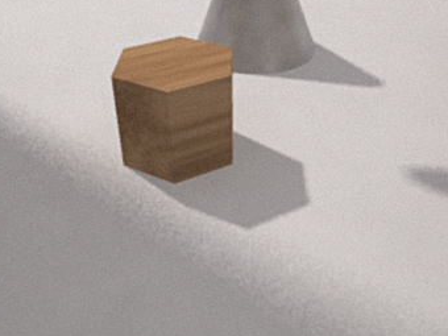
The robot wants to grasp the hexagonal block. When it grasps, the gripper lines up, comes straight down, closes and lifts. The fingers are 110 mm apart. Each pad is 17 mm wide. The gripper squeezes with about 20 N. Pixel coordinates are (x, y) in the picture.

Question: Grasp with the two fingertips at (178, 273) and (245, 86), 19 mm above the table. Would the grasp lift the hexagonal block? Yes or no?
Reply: No
